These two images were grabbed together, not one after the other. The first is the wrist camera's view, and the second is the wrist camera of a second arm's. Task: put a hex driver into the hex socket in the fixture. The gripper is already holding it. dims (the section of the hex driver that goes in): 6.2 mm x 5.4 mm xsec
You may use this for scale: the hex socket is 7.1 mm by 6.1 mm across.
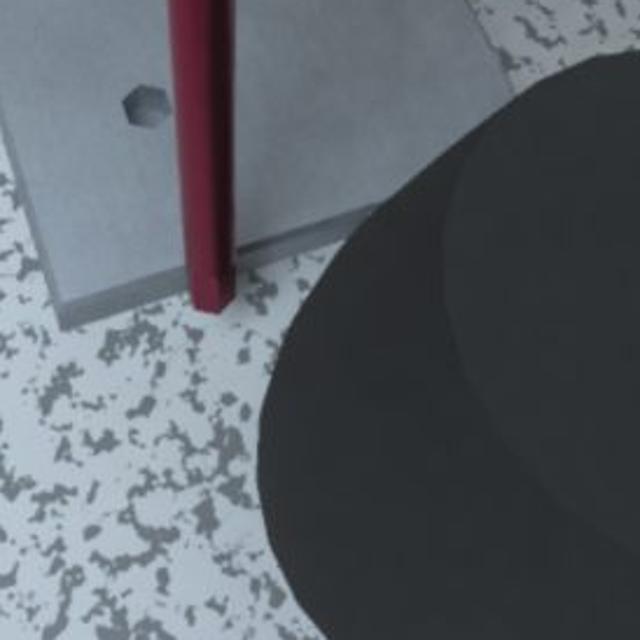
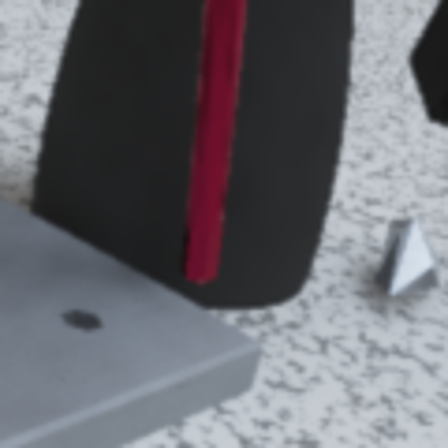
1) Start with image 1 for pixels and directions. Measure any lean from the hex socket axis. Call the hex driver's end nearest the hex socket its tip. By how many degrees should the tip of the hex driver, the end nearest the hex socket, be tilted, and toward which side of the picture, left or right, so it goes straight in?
5.0° to the left
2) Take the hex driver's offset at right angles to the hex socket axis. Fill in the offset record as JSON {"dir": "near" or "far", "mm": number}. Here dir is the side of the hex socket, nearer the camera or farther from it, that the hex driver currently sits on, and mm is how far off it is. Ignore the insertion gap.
{"dir": "near", "mm": 25.9}
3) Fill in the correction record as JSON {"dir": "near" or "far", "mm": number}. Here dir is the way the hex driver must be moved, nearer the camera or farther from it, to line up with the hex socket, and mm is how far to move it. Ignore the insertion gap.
{"dir": "far", "mm": 25.9}
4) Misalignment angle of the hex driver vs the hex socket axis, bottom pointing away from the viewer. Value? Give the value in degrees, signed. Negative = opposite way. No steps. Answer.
-10.3
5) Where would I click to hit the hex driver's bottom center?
(211, 295)
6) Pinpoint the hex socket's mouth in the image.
(146, 106)
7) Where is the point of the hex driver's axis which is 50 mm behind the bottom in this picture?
(202, 40)
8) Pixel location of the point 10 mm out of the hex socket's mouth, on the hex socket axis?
(148, 73)
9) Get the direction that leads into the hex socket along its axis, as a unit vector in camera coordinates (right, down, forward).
[-0.06, 0.48, 0.88]
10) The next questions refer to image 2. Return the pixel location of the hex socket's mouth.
(82, 320)
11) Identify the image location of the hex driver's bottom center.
(197, 274)
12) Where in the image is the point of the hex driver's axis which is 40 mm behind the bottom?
(220, 56)
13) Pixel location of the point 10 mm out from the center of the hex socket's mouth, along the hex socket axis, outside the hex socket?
(93, 262)
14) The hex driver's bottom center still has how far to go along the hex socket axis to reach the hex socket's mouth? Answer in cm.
0.23 cm
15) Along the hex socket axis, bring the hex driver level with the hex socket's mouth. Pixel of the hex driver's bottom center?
(194, 286)
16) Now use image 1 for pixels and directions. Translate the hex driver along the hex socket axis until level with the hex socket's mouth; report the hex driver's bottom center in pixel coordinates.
(210, 300)
